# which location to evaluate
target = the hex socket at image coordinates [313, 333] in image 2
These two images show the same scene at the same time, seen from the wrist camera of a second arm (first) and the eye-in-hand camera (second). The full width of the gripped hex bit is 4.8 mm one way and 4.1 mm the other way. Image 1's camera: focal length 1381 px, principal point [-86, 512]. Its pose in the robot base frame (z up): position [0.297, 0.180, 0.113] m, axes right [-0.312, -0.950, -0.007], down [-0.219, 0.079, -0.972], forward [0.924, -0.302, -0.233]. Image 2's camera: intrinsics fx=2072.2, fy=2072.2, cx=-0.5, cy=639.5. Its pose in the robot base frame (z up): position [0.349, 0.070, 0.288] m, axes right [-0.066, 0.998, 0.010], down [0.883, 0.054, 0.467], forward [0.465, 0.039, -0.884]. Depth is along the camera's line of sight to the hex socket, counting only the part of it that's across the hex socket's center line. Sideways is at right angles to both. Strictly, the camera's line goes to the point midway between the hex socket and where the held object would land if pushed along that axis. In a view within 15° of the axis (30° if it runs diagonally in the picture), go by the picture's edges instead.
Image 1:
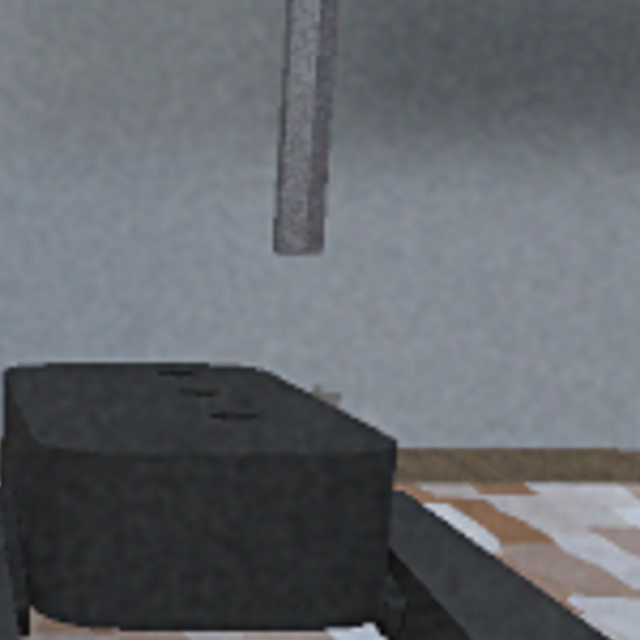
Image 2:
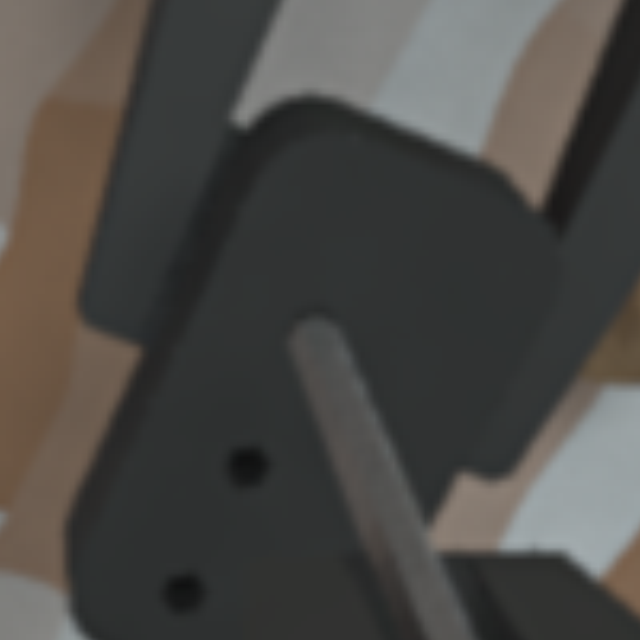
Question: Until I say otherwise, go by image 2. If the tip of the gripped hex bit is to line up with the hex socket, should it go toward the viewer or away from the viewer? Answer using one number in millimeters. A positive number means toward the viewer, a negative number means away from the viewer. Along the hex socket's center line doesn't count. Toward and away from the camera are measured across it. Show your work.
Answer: Image 2: tip at [313, 338], hex socket at [313, 333]
Image 1: tip at [297, 253], hex socket at [233, 416]
Let g be the gap along the axis, d the offset away from image 2's camera, and s the offset to the right in image 2
s ≈ -0.1 mm
In image 2 it looks 0.4 mm out along the axis: 0.36 g + 0.93 d = 0.4
In image 1 it looks 15.5 mm out along the axis: 0.99 g + 0.08 d - 0.14 s = 15.5
Solving: g = 16.1 mm, d = -5.8 mm
Final answer: -5.8
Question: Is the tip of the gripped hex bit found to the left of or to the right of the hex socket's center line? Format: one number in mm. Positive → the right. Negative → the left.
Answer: -0.1
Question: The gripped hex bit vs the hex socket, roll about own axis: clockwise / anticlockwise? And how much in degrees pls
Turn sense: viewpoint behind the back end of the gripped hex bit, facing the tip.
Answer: Can't tell exactly from this view: probably between 20 deg clockwise and 12 deg anticlockwise. A closer look or another angle would help.
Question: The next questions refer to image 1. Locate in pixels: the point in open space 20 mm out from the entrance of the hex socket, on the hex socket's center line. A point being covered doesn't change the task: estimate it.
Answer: [244, 211]
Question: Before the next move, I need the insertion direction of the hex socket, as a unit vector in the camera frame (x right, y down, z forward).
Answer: [0.00, 0.97, 0.23]
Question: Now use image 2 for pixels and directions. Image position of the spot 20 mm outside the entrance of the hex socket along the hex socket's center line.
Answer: [343, 406]
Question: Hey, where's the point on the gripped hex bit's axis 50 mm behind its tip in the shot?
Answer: [411, 576]
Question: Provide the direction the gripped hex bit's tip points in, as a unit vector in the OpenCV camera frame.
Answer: [0.00, -0.47, 0.88]
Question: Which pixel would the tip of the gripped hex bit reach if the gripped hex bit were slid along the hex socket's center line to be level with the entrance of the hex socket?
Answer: [291, 283]
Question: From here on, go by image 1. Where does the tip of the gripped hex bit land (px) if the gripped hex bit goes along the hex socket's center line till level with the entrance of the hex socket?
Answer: [286, 422]
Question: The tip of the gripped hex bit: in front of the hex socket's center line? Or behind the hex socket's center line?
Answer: In front
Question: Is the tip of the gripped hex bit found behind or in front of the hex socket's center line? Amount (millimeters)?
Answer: In front, 2.7 mm
